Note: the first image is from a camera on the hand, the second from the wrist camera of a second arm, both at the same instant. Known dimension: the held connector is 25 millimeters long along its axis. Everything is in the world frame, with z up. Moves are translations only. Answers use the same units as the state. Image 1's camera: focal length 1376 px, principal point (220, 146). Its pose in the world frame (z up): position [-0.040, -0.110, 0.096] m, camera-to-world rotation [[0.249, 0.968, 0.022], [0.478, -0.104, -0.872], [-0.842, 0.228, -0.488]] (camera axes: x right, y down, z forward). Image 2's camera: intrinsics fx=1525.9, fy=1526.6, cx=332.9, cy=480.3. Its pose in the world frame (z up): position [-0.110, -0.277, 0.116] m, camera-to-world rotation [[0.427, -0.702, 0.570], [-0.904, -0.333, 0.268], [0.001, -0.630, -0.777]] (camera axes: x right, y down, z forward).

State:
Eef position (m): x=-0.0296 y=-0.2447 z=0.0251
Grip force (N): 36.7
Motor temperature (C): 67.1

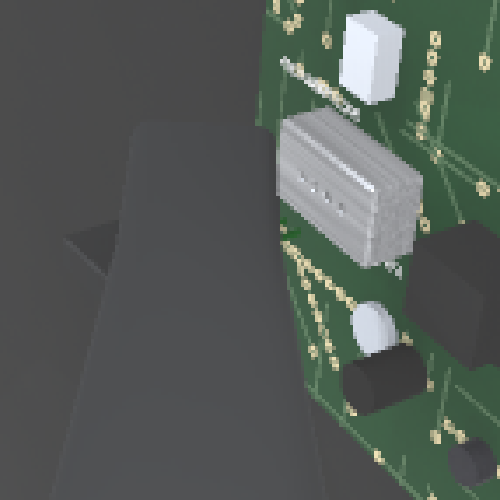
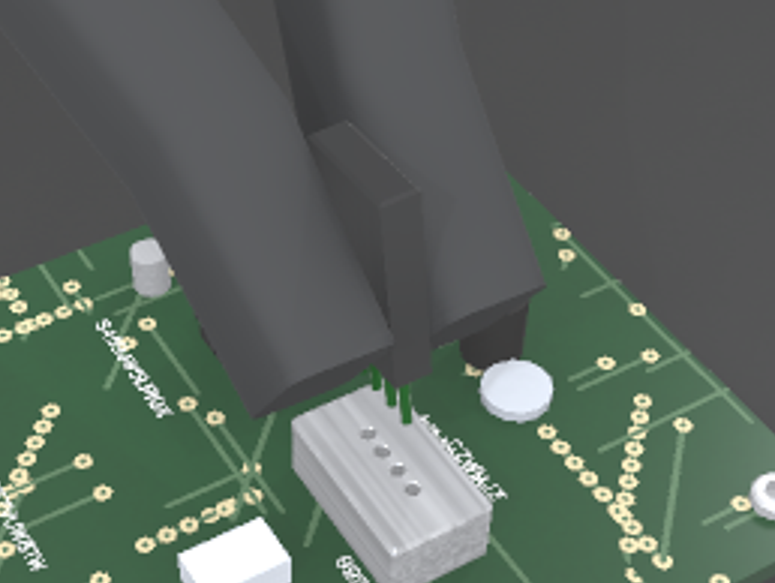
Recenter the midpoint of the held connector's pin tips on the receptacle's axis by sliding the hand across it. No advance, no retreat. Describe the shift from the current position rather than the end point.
x=-0.0009 y=-0.0012 z=0.0000
